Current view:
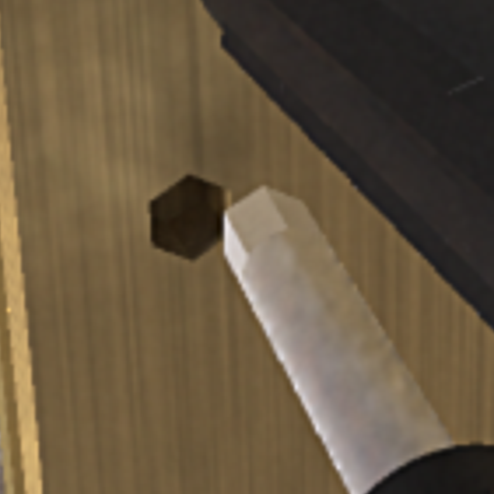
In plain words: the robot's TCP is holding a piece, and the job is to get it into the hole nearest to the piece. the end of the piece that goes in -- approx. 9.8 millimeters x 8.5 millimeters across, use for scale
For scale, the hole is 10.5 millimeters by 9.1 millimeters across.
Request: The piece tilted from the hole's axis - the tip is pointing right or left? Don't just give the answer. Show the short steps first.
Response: Tip at (261, 224)
30 mm back along its center line: (351, 379)
If it were straight, that would be at (360, 348)
The difference has a component of 9.4 px left
At about 10.51 px/mm, that's 9.4 / 10.51 = 0.9 mm
Its back end leans asin(0.9 / 30) = 2° that way, so its tip points right
Final answer: right
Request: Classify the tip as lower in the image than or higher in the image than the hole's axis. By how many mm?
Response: higher, 2.8 mm
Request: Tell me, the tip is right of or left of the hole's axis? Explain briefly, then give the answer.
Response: Tip at (261, 224), hole at (191, 218)
Gap along the axis ≈ 10.7 mm
Pushed straight in, it lands at (232, 187)
Its miss has a component of 43.4 px right
Scale that way ≈ 8.9 px/mm
Offset = 43.4 / 8.9 = 4.9 mm
Final answer: right
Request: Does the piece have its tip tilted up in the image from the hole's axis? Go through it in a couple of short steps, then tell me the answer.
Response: Tip at (261, 224)
30 mm back along its center line: (351, 379)
If it were straight, that would be at (360, 348)
The difference has a component of 30.5 px down in the image
At about 9.72 px/mm, that's 30.5 / 9.72 = 3.1 mm
Its back end leans asin(3.1 / 30) = 6° that way, so its tip points up in the image
Final answer: yes
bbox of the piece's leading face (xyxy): [227, 190, 295, 257]
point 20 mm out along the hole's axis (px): (244, 292)
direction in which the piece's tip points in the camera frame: [-0.34, -0.46, 0.82]
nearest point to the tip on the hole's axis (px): (218, 256)
